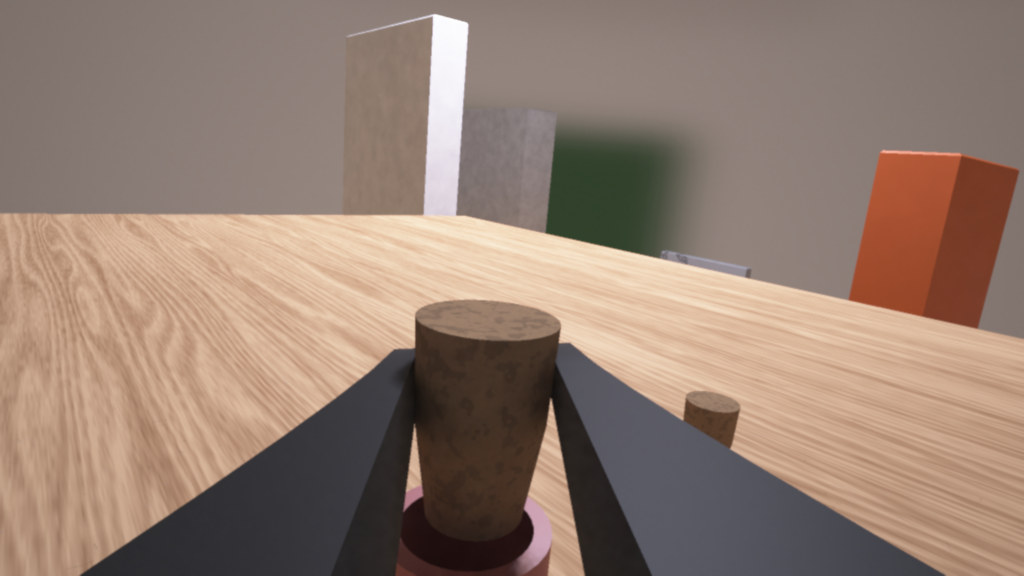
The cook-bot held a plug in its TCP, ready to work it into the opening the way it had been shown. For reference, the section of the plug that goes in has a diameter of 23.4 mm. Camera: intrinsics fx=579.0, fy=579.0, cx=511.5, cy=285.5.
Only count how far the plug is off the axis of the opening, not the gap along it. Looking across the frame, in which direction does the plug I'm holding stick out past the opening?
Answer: To the right.
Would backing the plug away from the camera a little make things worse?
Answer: Yes
